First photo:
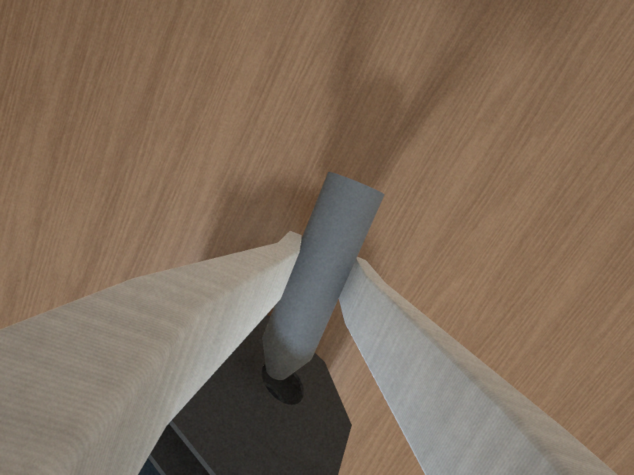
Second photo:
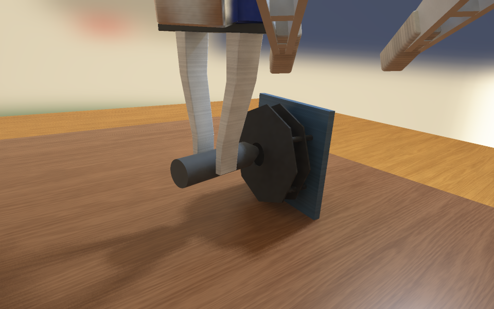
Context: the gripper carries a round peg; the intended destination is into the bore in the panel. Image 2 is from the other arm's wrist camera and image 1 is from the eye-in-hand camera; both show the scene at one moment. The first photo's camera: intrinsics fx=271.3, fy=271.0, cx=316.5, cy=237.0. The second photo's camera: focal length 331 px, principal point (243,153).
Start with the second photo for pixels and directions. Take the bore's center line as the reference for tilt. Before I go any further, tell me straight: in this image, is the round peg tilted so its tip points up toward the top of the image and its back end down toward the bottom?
Yes

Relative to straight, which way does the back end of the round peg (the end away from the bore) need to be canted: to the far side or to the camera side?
Far side

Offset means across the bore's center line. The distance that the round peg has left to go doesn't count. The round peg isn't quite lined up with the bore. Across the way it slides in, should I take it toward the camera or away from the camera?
away

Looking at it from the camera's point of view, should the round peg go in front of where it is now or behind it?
behind

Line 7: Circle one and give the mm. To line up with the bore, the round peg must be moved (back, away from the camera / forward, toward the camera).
Back, away from the camera, 10 mm

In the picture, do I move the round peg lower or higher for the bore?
Move it lower in the picture.

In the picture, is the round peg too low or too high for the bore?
It's too high in the picture.
